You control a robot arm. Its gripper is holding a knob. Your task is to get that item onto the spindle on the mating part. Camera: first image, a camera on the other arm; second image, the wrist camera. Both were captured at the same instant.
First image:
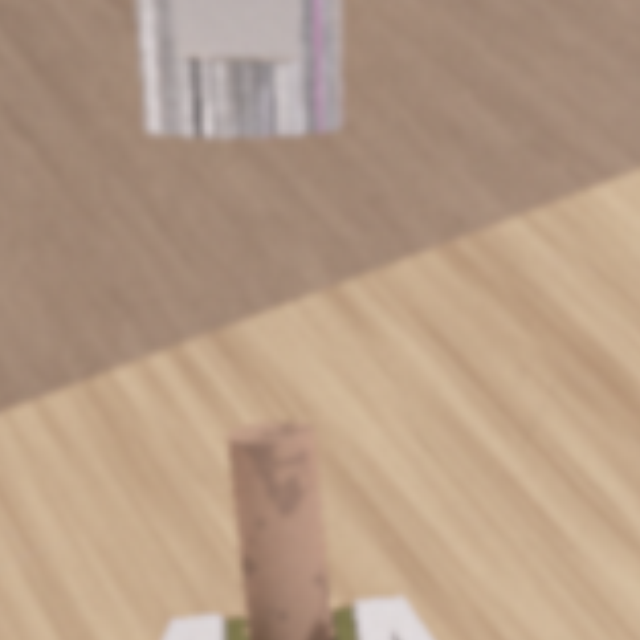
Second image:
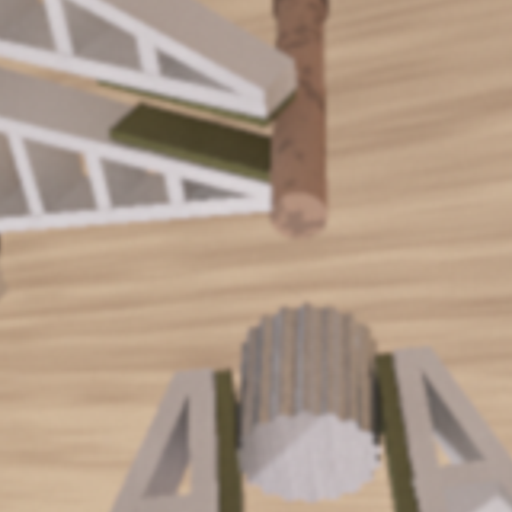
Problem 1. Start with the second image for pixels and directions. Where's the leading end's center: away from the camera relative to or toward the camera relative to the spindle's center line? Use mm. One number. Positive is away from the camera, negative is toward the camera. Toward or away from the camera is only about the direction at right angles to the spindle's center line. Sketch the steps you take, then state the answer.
The second image: leading end at (310, 351), spindle at (298, 216)
The first image: leading end at (244, 127), spindle at (270, 432)
Let g be the gap along the axis, d the offset away from the second image's camera, and s the offset to the right in the second image
s ≈ 1.5 mm
In the second image it looks 16.1 mm out along the axis: 0.62 g + 0.79 d - 0.01 s = 16.1
In the first image it looks 25.4 mm out along the axis: 0.97 g - 0.02 d + 0.25 s = 25.4
Solving: g = 25.8 mm, d = 0.1 mm
=> 0.1
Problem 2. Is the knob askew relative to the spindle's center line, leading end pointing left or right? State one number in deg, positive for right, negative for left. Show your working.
Leading end at (310, 351)
10 mm back along its center line: (309, 415)
If it were straight, that would be at (310, 411)
The difference has a component of 1.0 px left
At about 8.73 px/mm, that's 1.0 / 8.73 = 0.1 mm
Its tail end leans asin(0.1 / 10) = 1° that way, so its leading end points right
=> 1
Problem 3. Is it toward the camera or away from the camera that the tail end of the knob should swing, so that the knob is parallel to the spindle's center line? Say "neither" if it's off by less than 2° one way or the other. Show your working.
If it were straight, the knob would be seen about 44° from end-on
It's seen about 47° from end-on
Its tail end leans 47 - 44 = 3° away from the camera, so its leading end points toward the camera
=> Toward
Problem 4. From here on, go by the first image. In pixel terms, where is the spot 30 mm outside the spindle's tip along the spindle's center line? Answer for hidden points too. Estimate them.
(235, 76)
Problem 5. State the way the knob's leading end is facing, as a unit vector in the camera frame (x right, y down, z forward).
[0.00, 0.92, 0.39]
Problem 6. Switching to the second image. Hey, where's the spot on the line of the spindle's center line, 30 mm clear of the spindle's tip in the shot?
(297, 374)
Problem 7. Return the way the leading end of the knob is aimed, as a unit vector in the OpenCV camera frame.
[-0.04, -0.72, 0.69]
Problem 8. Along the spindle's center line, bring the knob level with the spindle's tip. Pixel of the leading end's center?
(310, 217)
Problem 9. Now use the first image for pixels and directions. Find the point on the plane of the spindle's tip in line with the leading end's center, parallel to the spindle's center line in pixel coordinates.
(273, 427)
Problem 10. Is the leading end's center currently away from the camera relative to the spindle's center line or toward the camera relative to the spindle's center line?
Away
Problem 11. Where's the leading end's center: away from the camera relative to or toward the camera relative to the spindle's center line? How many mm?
Away, 1.5 mm
